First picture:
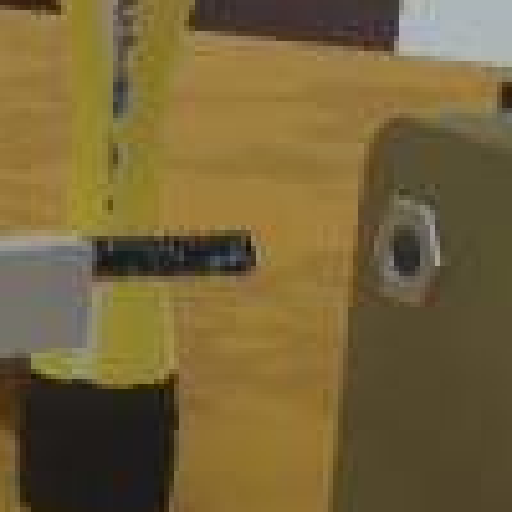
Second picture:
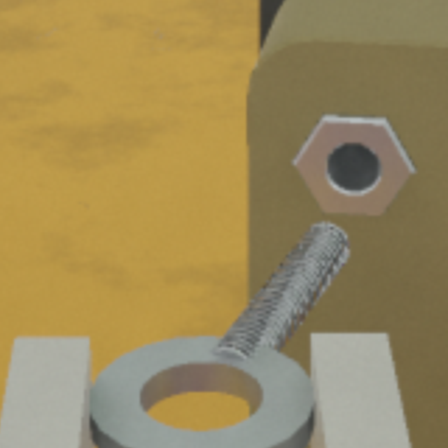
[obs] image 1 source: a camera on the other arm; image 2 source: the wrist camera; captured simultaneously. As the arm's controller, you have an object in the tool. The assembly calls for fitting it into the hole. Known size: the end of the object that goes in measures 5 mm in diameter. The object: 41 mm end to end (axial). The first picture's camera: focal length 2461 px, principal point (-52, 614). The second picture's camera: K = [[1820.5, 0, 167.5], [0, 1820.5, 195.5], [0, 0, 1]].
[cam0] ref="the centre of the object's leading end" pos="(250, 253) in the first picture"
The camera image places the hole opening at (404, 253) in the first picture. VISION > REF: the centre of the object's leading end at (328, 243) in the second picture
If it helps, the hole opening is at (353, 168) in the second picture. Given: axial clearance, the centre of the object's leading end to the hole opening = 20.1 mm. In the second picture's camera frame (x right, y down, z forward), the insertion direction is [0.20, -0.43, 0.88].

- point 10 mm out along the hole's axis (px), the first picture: (329, 258)
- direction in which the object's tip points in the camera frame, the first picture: [0.98, -0.06, 0.20]
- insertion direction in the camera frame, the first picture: [0.91, -0.12, 0.40]
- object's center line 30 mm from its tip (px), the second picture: (208, 401)
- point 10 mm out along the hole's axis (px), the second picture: (342, 209)
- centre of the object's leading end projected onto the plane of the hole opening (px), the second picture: (350, 159)
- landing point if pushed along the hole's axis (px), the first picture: (403, 243)

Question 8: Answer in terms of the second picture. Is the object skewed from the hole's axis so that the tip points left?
no

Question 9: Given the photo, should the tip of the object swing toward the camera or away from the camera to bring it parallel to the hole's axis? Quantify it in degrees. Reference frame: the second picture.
away, 4 degrees

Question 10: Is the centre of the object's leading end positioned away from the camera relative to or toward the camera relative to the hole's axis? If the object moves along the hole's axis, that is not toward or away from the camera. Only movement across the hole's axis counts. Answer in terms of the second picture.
toward

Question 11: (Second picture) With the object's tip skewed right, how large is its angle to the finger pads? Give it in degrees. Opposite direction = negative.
24

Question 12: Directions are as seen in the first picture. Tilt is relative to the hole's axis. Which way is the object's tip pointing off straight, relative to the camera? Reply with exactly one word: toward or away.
toward

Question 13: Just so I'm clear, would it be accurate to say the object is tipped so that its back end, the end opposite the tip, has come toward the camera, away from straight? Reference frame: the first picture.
No
